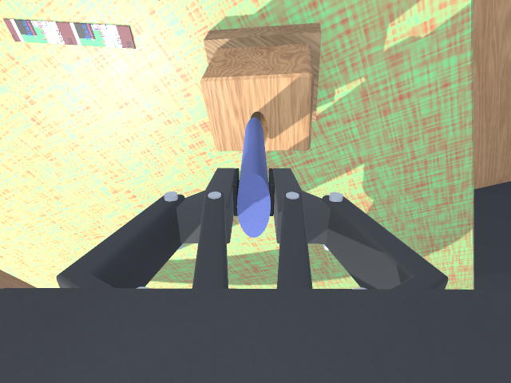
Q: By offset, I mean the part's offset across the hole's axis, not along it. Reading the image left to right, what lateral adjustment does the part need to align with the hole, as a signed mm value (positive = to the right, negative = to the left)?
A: +2.3 mm
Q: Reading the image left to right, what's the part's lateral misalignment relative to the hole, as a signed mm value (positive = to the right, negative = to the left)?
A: -2.3 mm
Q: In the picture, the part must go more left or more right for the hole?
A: More right
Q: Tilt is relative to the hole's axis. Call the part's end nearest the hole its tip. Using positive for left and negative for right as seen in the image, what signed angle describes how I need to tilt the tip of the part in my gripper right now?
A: -3°
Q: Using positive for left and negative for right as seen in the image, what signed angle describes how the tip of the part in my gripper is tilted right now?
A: 3°
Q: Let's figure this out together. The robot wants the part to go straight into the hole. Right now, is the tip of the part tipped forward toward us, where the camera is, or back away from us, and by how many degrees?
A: Back away from us, 20 degrees.
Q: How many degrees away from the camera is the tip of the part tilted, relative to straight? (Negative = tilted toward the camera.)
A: 20°
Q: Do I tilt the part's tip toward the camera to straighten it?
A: Yes.
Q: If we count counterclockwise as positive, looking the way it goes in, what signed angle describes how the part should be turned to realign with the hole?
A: 5°
